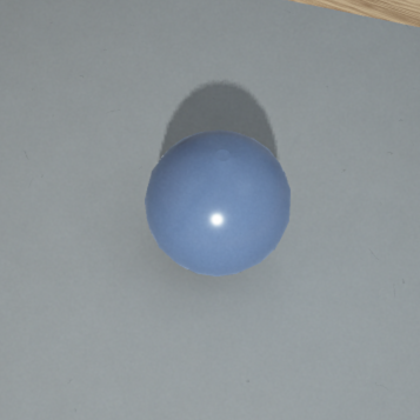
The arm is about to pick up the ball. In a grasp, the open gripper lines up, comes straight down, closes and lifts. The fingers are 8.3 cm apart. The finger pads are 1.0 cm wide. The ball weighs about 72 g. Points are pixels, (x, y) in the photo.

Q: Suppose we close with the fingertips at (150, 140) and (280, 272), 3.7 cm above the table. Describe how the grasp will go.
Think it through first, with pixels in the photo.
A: Way in: clear.
The fingers overlap it by 2.4 cm from their tips.
Width at the pads: 5.9 cm
Once gripped, the pads press on it about 15° from head-on.
Weight: about 72 g
Center of mass: (217, 203), 0.5 cm horizontally from the middle of where it's gripped
The pads can hold that.
Answer: It's held firmly, and lifts cleanly.
